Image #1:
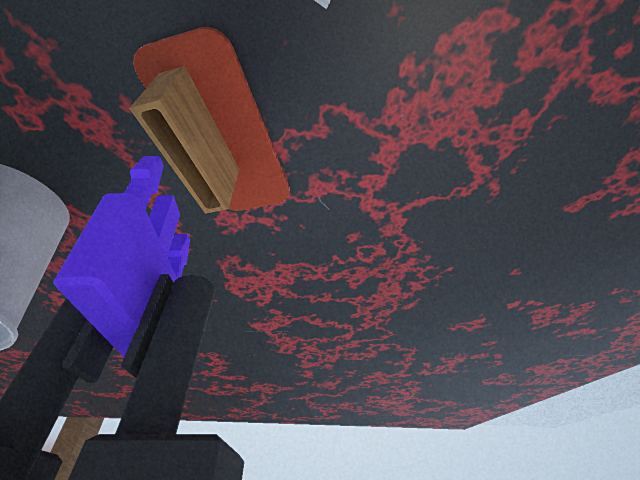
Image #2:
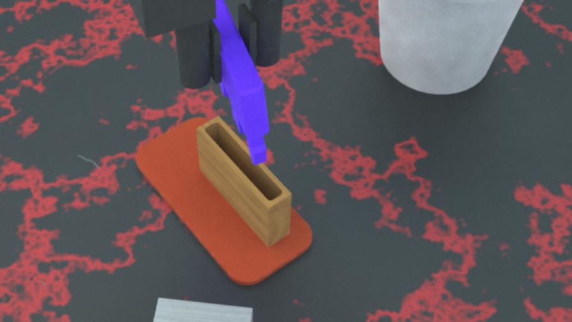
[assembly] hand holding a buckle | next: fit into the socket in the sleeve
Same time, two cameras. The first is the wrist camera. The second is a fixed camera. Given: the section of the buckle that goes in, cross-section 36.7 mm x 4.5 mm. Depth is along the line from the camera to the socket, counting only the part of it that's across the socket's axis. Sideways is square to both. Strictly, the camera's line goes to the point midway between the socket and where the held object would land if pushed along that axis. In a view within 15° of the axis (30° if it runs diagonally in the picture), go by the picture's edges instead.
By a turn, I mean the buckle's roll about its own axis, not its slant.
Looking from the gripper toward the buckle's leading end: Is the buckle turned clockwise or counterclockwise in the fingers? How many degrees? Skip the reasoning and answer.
Clockwise, 3 deg
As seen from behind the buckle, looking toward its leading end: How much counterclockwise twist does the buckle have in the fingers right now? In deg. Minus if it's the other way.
-3
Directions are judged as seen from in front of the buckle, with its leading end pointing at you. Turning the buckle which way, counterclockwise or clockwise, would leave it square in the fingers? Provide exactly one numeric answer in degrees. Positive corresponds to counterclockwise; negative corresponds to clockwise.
-3
